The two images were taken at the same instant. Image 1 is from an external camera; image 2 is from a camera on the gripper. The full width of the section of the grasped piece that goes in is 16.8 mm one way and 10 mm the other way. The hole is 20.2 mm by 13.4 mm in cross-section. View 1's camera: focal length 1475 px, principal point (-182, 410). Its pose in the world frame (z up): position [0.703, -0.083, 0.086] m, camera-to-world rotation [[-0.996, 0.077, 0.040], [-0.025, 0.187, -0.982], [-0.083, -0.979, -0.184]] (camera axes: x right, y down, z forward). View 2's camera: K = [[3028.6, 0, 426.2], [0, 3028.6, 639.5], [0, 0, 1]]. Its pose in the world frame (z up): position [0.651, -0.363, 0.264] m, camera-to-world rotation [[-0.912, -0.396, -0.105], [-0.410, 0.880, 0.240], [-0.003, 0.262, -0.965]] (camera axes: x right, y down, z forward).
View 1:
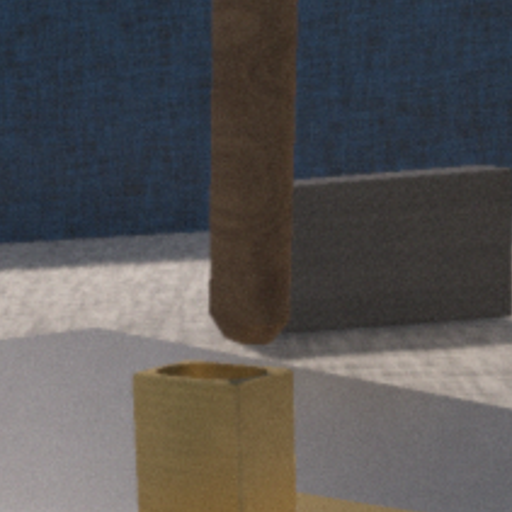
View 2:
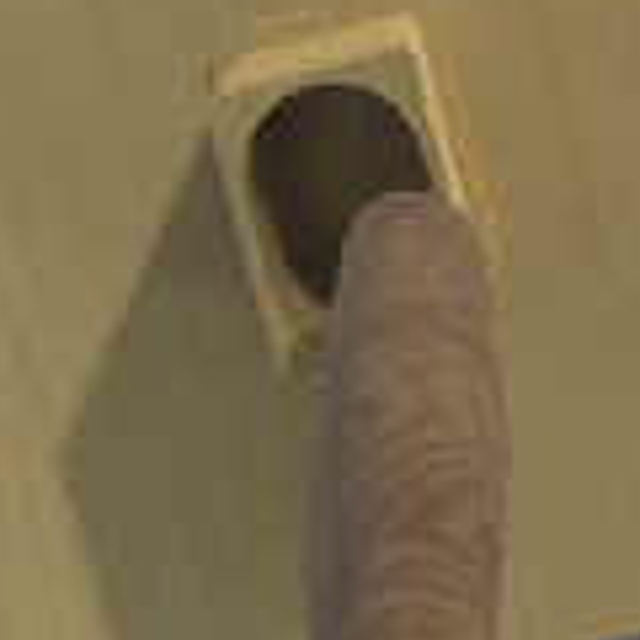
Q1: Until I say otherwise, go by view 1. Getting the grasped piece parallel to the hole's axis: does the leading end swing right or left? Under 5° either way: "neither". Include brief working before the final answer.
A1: Leading end at (248, 339)
50 mm back along its center line: (253, 34)
If it were straight, that would be at (239, 35)
The difference has a component of 14.7 px right
At about 6.47 px/mm, that's 14.7 / 6.47 = 2.3 mm
Its back end leans asin(2.3 / 50) = 3° that way, so its leading end points left
So: neither
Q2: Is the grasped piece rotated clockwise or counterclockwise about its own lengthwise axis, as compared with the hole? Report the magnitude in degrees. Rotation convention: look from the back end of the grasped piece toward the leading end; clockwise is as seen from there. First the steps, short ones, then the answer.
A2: Across its leading end, its midline runs from (231, 341) to (264, 338)
Matched to the hole, that would run from (236, 342) to (259, 336)
So it's rolled about 26° clockwise
So: clockwise, 26°
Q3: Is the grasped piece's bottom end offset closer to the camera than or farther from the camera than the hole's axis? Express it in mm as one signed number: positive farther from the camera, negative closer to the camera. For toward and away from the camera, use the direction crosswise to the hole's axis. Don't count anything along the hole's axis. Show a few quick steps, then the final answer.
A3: Leading end at (248, 339), hole at (211, 371)
Gap along the axis ≈ 5.4 mm
Pushed straight in, it lands at (248, 370)
Its miss has a component of 1.2 px closer to the camera
Scale that way ≈ 1.02 px/mm
Offset = 1.2 / 1.02 = 1.2 mm
So: -1.2
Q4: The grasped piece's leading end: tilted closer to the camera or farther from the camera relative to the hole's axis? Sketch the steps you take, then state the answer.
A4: If it were straight, the grasped piece would be seen about 81° from end-on
It's seen about 79° from end-on
Its back end leans 81 - 79 = 2° closer to the camera, so its leading end points farther from the camera
So: farther
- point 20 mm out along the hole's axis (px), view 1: (207, 254)
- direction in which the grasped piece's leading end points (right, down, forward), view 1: [0.05, 0.97, 0.23]
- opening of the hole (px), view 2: (346, 220)
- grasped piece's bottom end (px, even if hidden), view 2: (402, 295)
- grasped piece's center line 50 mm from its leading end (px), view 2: (404, 479)
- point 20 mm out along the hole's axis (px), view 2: (337, 258)
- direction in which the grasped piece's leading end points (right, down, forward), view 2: [-0.01, -0.32, 0.95]
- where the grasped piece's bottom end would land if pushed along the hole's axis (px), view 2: (403, 284)
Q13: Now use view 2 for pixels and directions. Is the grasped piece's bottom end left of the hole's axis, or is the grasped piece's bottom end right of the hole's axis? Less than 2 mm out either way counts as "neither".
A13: right
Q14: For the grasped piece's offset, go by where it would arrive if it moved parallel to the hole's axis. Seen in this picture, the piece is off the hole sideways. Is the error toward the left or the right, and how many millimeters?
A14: Toward the right, 4.2 mm
